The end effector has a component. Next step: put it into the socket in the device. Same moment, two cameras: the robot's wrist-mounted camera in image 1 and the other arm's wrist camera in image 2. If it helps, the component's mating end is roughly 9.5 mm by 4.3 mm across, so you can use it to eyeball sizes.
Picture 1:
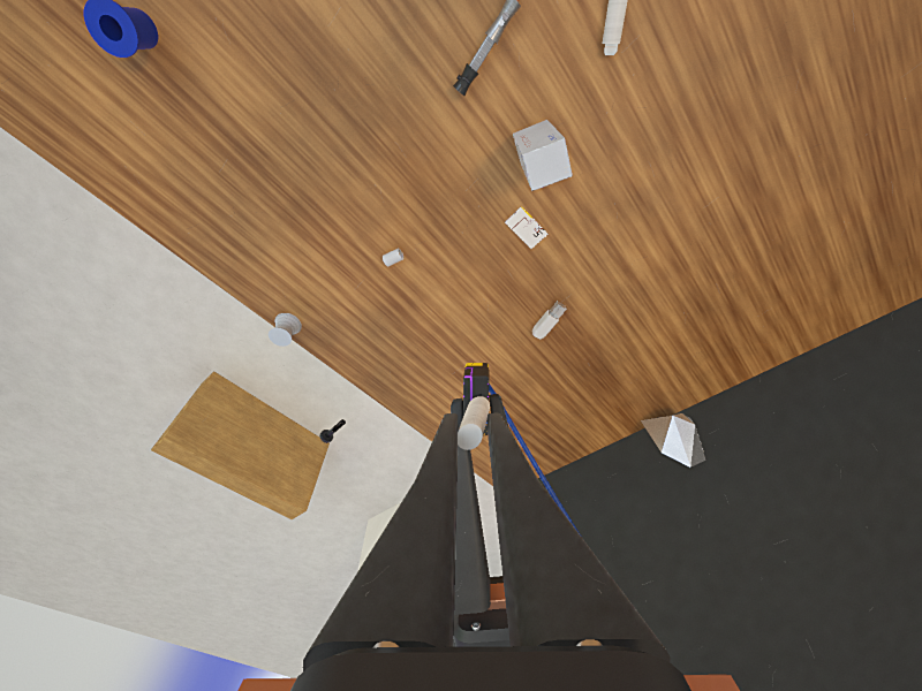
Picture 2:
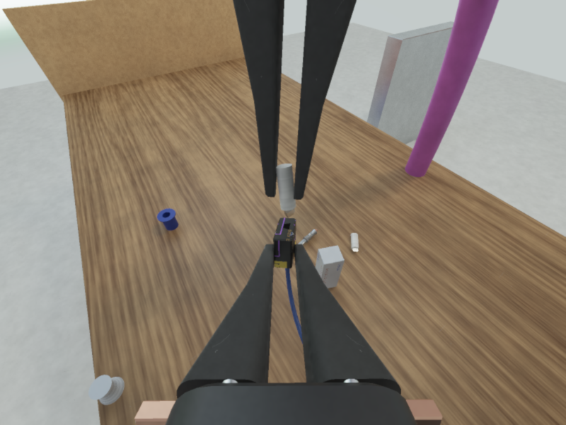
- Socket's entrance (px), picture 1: (477, 402)
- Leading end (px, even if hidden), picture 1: (480, 402)
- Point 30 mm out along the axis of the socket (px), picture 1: (475, 427)
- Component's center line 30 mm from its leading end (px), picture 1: (472, 427)
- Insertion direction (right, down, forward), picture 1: [0.06, -0.27, 0.96]
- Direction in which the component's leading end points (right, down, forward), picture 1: [0.16, -0.26, 0.95]
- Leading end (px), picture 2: (289, 215)
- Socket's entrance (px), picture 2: (286, 226)
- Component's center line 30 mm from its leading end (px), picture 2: (285, 178)
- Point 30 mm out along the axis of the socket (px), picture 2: (286, 189)
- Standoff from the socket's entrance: 7 mm
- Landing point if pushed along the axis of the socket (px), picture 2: (289, 224)
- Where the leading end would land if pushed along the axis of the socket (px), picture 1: (480, 397)

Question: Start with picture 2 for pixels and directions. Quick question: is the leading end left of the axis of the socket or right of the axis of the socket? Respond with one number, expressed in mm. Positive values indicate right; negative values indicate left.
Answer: 2

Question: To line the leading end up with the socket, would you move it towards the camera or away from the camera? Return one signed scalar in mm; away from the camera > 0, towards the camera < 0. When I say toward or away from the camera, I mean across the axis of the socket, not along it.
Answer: -3

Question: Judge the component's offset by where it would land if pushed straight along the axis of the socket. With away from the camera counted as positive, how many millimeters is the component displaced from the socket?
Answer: 3 mm

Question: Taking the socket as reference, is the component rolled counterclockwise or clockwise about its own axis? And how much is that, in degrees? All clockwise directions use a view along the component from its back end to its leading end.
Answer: Clockwise, 32°

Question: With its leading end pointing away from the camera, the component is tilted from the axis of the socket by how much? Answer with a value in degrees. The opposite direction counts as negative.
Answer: -1

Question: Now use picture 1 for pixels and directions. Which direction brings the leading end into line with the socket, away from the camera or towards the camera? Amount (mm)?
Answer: Away, 3 mm

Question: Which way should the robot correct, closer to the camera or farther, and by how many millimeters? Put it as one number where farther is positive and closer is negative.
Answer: +3 mm
